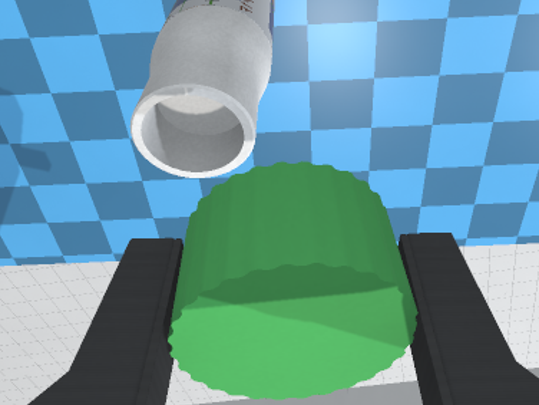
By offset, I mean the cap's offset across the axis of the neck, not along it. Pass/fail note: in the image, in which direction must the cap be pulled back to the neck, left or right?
Left

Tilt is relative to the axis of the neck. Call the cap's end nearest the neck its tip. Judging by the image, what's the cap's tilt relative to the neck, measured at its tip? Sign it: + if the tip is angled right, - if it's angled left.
-3°

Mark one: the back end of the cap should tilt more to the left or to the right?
left

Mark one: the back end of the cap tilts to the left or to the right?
right
